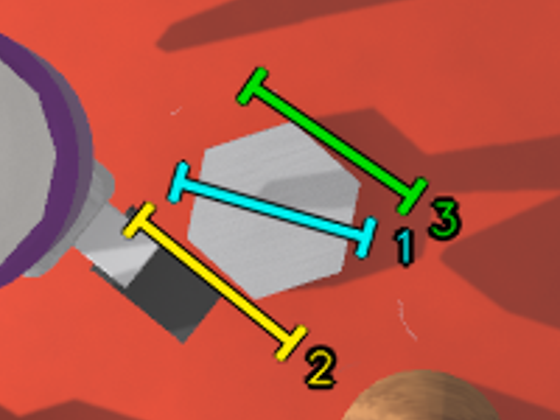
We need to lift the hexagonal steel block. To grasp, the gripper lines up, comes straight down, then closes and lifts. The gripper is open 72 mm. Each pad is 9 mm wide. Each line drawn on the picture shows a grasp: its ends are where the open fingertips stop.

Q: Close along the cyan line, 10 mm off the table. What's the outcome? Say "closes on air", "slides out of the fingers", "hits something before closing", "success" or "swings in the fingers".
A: success
